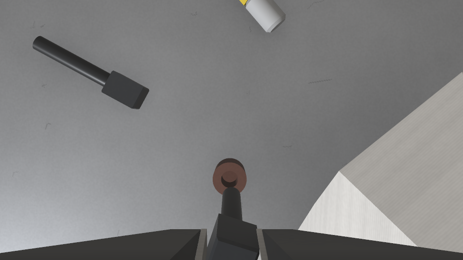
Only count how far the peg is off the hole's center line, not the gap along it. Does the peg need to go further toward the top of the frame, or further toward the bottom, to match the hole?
Further toward the top
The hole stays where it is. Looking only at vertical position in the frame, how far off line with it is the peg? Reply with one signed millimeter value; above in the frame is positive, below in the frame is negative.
-3 mm
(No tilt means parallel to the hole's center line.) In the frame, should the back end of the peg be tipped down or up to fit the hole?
up
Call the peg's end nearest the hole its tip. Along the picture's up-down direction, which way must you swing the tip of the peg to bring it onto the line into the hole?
Downward
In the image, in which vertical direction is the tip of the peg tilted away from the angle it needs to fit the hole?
Up
